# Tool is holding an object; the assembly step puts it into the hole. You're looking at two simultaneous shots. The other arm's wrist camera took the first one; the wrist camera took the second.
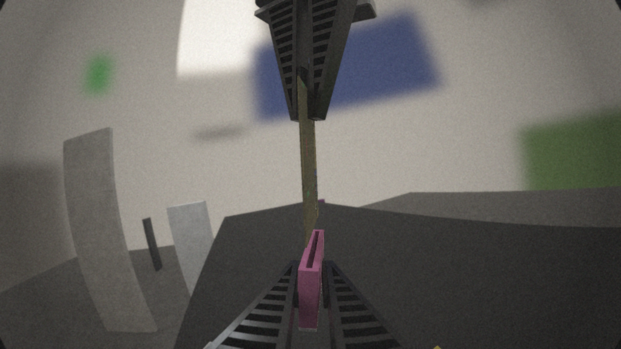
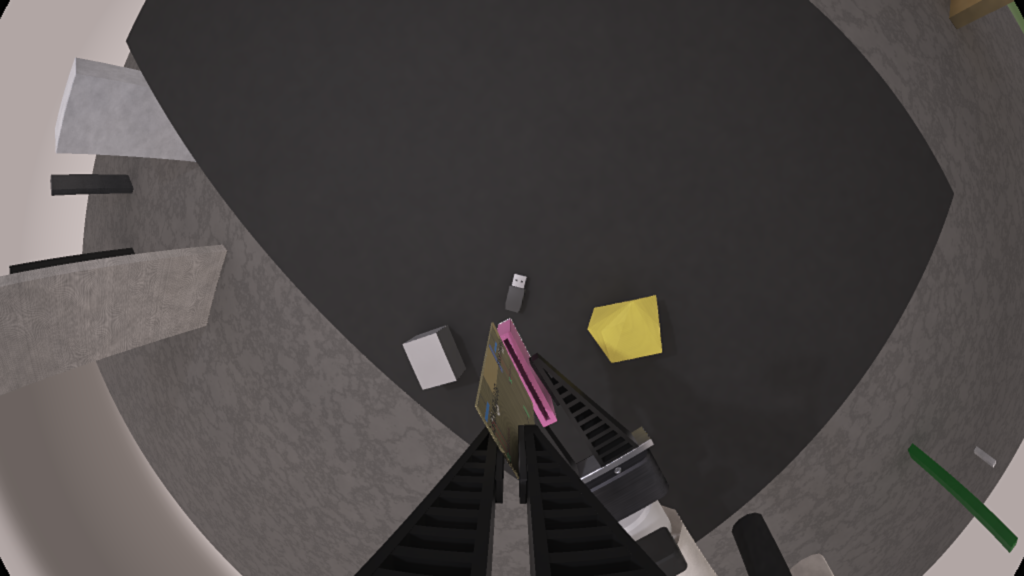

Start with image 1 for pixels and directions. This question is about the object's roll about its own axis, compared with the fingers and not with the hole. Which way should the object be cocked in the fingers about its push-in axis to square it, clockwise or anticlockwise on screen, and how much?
clockwise, 24°
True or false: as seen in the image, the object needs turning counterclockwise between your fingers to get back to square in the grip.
False
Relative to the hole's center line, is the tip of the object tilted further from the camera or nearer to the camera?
further
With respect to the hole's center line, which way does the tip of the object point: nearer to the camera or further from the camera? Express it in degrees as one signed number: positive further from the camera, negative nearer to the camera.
5
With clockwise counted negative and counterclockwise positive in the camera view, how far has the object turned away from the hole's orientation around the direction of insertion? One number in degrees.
-3°
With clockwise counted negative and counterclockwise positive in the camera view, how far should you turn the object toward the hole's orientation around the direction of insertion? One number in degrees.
+3°
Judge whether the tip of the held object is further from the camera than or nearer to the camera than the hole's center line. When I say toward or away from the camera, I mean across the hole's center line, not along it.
further
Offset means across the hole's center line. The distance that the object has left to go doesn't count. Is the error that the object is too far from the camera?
Yes
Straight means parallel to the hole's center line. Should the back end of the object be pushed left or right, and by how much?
Right, 3°
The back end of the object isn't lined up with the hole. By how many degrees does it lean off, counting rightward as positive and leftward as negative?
-3°
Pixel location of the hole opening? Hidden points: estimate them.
[314, 245]
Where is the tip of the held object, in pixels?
[313, 228]
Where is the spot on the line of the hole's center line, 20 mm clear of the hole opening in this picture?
[314, 212]
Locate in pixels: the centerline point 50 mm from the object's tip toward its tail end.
[309, 148]
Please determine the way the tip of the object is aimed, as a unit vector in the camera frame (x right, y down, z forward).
[0.04, 0.99, 0.13]
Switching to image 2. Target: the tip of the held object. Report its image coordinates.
[513, 364]
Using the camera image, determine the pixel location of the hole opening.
[527, 381]
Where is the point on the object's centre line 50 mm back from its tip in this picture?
[512, 413]
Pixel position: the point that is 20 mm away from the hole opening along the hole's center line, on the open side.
[529, 395]
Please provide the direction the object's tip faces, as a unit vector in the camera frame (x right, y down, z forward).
[0.01, -0.21, 0.98]
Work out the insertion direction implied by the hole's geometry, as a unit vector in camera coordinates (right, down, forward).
[0.00, -0.11, 0.99]
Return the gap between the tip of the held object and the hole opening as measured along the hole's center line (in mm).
5.8 mm
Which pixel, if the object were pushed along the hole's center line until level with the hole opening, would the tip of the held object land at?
[513, 361]
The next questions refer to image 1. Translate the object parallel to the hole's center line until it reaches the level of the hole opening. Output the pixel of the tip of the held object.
[312, 237]
